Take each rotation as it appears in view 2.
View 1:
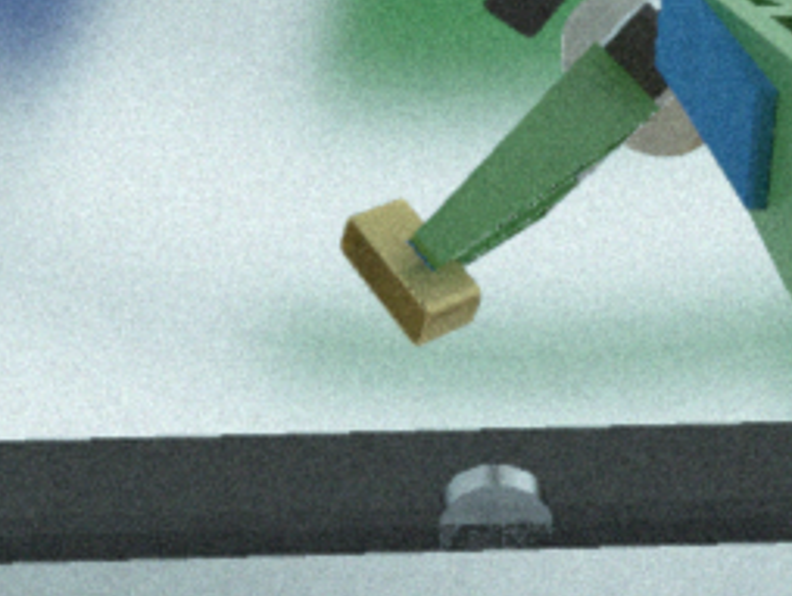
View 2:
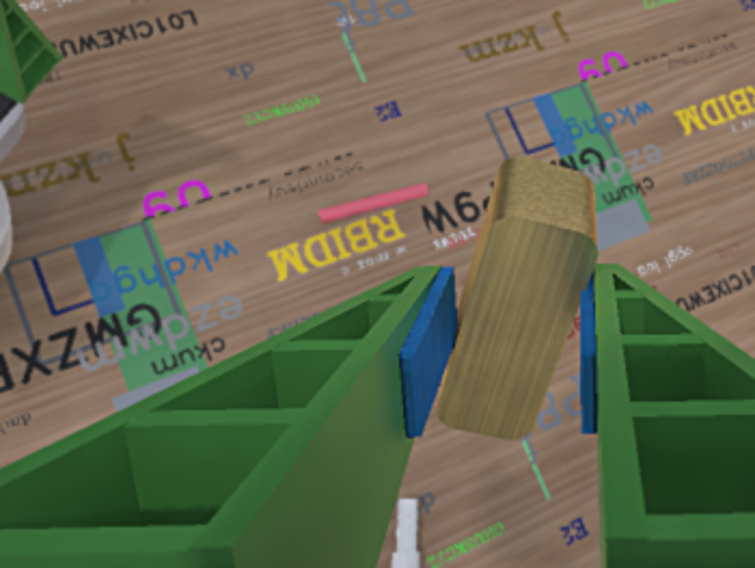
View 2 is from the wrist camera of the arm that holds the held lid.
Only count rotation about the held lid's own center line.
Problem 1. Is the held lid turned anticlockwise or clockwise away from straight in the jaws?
clockwise
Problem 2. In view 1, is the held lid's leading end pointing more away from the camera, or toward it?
toward
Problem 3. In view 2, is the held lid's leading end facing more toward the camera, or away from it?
away
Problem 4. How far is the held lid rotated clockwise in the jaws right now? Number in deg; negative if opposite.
+18
